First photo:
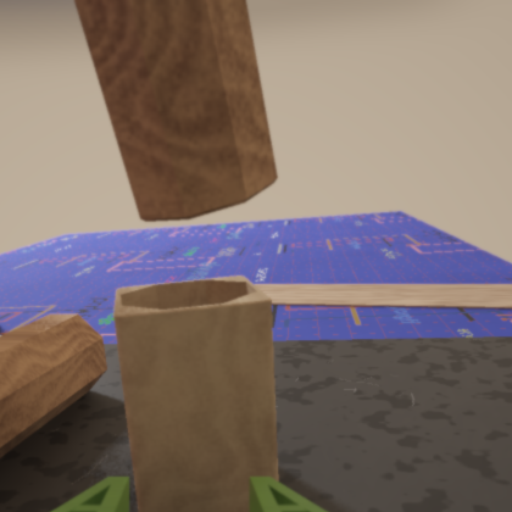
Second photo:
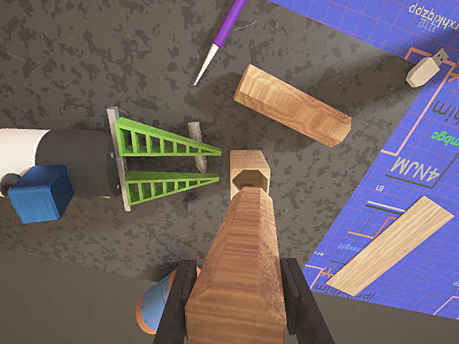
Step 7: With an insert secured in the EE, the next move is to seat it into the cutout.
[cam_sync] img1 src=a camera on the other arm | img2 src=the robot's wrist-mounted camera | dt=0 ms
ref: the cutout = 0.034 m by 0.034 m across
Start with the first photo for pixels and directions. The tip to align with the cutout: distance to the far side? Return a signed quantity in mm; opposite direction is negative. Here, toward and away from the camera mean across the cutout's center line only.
-0.5
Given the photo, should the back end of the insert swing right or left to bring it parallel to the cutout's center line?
right
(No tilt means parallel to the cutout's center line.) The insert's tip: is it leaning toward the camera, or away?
away
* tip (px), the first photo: [205, 197]
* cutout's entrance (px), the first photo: [186, 293]
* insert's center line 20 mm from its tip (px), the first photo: [184, 111]
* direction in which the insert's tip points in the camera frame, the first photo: [0.25, 0.84, 0.48]
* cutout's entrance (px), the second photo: [249, 186]
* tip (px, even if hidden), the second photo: [252, 205]
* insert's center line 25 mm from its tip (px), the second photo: [250, 217]
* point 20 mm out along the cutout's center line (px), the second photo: [252, 196]
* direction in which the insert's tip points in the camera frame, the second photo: [0.16, -0.22, 0.96]
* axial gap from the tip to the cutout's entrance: 23.1 mm
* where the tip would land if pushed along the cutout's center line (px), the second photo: [249, 192]
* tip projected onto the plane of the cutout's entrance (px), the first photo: [212, 290]
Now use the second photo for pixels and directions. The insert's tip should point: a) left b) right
a
